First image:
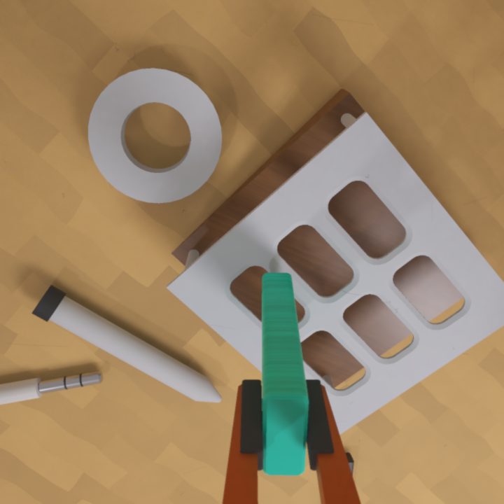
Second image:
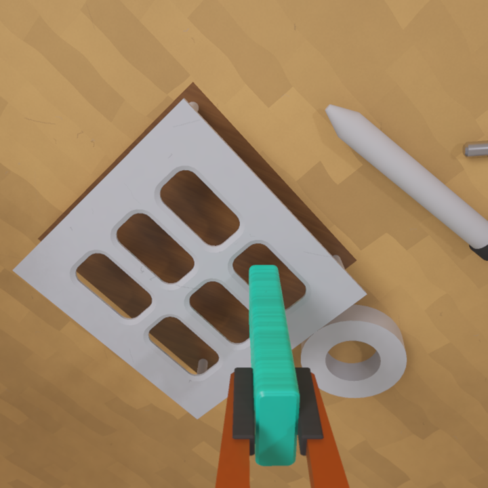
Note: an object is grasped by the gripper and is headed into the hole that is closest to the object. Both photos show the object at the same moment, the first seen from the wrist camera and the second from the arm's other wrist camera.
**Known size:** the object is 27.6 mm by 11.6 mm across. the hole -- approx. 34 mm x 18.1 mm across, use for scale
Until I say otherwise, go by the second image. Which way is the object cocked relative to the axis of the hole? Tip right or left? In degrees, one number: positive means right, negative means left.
-1

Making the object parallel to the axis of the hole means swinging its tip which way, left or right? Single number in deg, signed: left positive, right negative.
-1

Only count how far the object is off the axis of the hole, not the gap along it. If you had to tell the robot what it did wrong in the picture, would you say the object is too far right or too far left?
I'd say it's too far left.

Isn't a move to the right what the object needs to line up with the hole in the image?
Yes

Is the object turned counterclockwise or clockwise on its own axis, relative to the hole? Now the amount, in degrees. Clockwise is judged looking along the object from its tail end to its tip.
43° clockwise

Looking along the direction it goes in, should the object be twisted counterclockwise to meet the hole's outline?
Yes.

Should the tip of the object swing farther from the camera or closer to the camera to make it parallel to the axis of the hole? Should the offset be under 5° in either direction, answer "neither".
neither

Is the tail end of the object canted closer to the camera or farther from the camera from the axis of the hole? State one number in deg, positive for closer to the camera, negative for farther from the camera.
-1

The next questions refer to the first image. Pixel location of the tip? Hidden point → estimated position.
(276, 302)

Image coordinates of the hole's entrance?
(268, 302)

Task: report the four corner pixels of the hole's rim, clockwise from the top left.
(224, 288), (256, 261), (310, 315), (278, 340)

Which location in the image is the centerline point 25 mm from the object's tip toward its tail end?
(278, 336)

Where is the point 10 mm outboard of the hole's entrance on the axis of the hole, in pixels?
(268, 314)

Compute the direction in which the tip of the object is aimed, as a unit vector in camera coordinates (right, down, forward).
[0.02, -0.39, 0.92]

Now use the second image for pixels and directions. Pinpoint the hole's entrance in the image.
(269, 279)

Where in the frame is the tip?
(263, 293)

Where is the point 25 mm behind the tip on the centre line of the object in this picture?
(266, 328)

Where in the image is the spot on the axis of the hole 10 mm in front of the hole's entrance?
(271, 291)

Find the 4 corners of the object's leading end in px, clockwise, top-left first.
(251, 266), (275, 266), (273, 319), (251, 319)

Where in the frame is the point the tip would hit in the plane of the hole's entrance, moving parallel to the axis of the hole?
(262, 286)

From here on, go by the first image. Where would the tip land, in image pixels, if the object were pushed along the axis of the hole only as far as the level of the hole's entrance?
(275, 295)

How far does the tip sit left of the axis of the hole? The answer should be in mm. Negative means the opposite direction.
-3.4

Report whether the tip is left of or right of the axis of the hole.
Right

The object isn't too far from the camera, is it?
No, it isn't.
